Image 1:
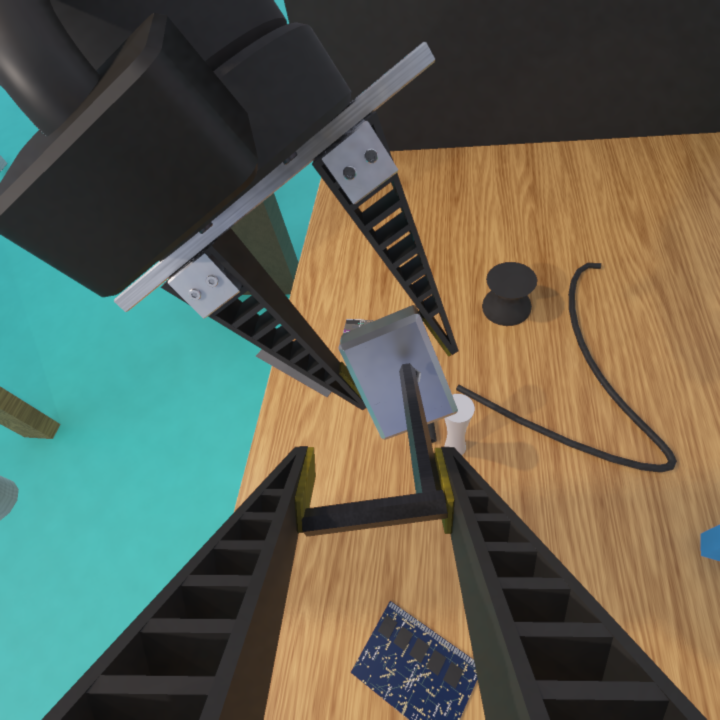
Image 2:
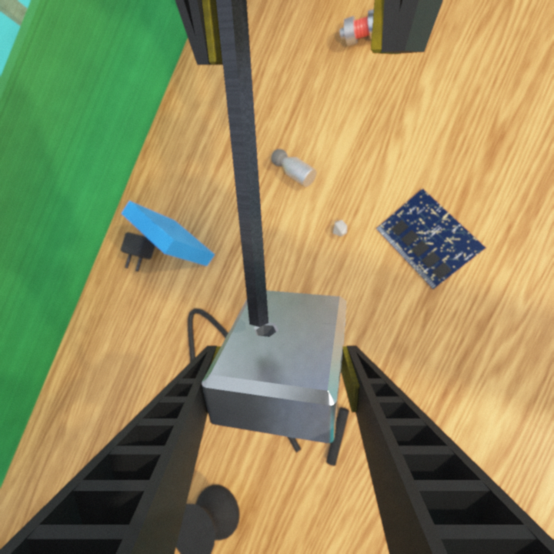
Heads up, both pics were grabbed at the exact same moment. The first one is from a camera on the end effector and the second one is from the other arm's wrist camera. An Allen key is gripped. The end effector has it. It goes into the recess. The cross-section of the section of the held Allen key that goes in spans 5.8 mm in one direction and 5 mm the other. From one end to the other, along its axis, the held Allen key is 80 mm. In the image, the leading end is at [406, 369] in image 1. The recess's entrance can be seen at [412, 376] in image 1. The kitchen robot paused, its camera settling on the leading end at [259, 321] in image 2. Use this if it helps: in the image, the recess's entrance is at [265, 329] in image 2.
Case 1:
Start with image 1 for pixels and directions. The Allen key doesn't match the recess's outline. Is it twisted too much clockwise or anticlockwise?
clockwise
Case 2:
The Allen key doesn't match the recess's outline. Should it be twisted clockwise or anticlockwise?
anticlockwise
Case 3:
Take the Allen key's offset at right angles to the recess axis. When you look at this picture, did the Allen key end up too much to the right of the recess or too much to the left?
left
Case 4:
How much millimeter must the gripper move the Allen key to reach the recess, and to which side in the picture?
1.5 mm to the right
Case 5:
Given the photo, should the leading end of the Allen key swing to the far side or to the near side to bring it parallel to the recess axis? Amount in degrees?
0°
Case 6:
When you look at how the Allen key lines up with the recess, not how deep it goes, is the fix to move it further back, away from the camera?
Yes
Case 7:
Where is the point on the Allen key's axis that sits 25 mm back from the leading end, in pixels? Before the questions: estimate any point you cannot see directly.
[412, 398]
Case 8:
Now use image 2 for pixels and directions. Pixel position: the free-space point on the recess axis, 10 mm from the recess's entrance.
[263, 300]
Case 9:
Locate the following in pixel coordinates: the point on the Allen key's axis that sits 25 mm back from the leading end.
[251, 233]
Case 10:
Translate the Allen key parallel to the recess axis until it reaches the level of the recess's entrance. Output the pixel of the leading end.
[260, 343]
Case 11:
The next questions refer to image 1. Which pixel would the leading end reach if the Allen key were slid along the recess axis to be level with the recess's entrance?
[405, 362]
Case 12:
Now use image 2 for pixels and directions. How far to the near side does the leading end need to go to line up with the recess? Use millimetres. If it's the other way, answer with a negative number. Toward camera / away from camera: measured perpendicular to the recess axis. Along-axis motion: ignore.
-6.1
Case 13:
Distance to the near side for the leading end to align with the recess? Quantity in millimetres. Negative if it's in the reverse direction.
-6.1
